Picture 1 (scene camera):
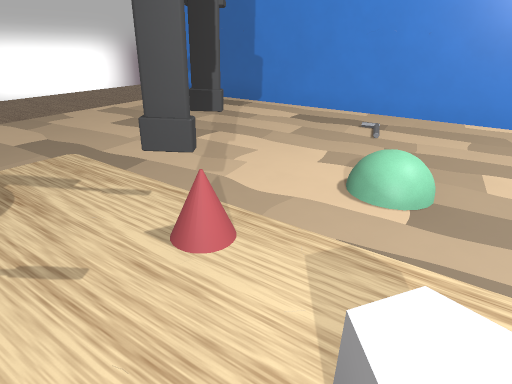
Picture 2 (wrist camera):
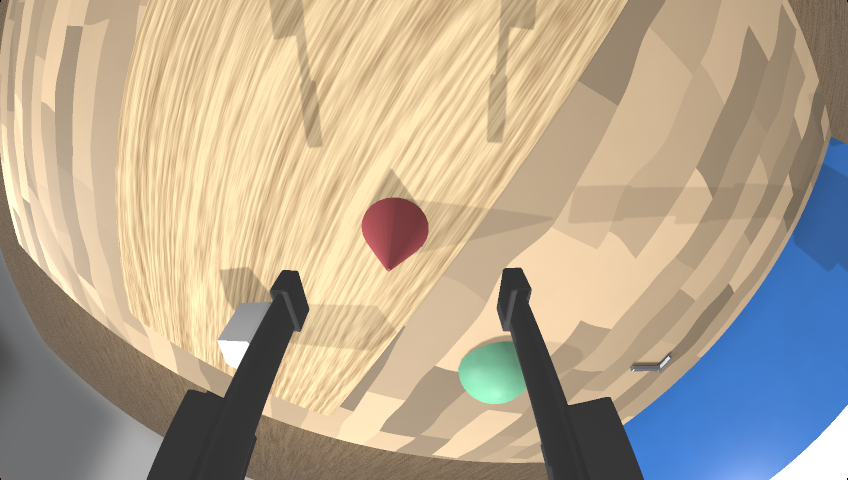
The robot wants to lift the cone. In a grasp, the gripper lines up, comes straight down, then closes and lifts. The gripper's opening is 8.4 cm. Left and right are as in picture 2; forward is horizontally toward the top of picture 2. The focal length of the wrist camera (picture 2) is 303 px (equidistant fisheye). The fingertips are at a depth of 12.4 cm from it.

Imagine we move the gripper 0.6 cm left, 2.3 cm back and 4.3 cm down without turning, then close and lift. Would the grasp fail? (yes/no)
yes

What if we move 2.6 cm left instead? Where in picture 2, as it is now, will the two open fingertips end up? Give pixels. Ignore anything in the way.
[254, 288] and [437, 291]

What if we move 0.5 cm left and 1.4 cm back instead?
[300, 313] and [483, 313]
